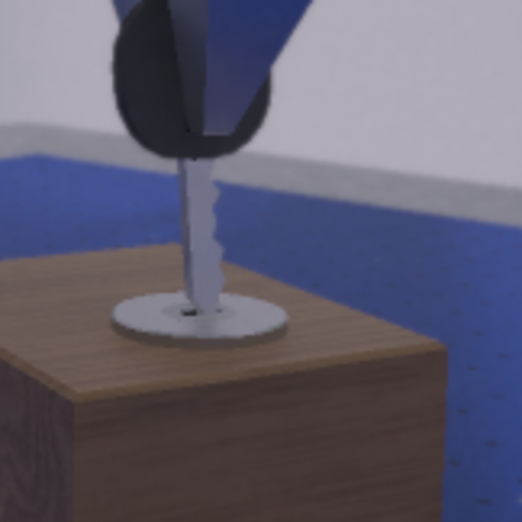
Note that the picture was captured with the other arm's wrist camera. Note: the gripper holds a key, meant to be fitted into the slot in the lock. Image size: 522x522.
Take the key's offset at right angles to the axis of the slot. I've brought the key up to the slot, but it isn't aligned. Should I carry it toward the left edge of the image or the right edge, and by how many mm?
The left edge, 1.3 mm
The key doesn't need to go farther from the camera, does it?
Yes, it does.
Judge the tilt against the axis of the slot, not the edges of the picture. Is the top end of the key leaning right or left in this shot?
Left.
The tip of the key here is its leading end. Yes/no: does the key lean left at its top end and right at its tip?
yes
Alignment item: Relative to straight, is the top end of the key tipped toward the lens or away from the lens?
The top end is tipped 6.9° away from the lens.
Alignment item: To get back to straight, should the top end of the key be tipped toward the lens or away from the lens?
The top end should be tipped 6.9° toward the lens.
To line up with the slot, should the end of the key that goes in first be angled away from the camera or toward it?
away
